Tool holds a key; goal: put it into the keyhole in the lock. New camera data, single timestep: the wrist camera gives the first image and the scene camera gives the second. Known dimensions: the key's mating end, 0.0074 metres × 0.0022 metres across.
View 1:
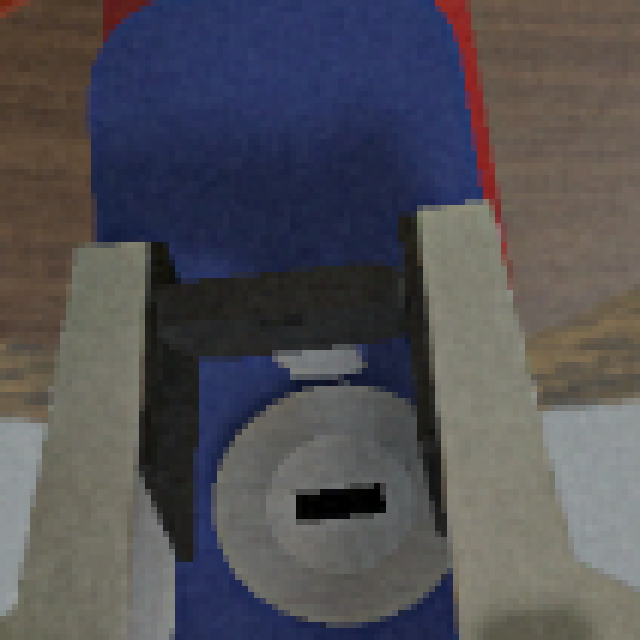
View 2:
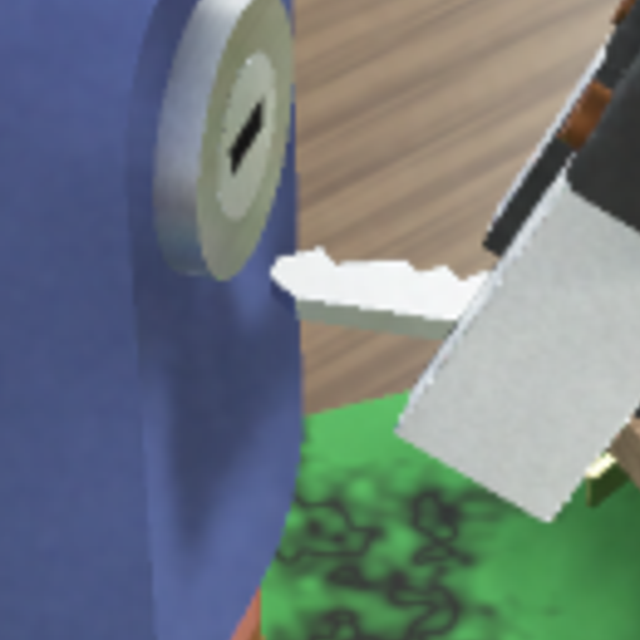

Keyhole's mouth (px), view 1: [340, 503]
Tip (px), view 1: [328, 365]
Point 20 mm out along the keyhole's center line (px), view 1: [318, 480]
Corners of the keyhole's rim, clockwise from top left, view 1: [294, 493], [383, 483], [386, 513], [297, 523]
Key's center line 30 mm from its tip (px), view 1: [285, 312]
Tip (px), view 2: [275, 277]
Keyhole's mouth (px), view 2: [246, 136]
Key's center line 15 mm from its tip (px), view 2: [452, 302]
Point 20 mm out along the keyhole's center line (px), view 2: [488, 179]
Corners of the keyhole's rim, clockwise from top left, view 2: [262, 93], [263, 124], [230, 179], [229, 148]
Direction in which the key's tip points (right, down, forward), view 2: [-0.97, -0.16, 0.21]
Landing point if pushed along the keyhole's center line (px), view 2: [250, 272]
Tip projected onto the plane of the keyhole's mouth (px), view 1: [330, 369]

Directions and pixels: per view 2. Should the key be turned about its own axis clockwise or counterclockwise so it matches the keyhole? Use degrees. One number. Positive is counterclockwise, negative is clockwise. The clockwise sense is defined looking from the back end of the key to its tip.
+1

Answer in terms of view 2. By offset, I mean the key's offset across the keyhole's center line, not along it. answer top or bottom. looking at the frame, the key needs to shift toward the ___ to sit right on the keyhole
top

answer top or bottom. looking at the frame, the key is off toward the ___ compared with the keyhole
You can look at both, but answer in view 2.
bottom

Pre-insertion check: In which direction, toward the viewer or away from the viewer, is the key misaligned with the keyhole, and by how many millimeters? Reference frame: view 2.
Away from the viewer, 7.5 mm

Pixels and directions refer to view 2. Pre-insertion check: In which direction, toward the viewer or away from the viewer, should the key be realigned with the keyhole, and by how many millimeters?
Toward the viewer, 7.5 mm

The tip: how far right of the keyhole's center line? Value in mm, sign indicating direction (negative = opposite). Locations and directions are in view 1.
-0.8

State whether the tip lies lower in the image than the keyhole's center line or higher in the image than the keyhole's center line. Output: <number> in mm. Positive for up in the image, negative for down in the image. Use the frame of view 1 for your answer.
+13.0
